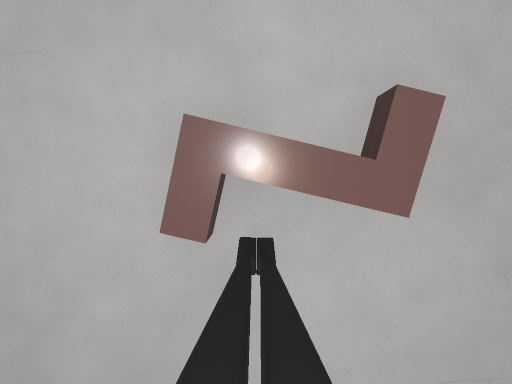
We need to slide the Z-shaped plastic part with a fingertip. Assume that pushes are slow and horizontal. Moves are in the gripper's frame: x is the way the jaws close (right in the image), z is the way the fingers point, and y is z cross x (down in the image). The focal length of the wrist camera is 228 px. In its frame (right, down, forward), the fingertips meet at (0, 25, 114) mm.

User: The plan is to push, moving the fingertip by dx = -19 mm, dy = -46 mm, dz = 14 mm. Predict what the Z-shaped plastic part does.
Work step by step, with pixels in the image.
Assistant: The push goes from (256, 242) to (217, 143).
In the image, it goes mostly up.
The center of mass is at (295, 166).
The push's line passes left of the center of mass.
Pushing up, left of the center of mass, turns it clockwise.
Answer: It slides, and turns clockwise by about 20° (seen from above).
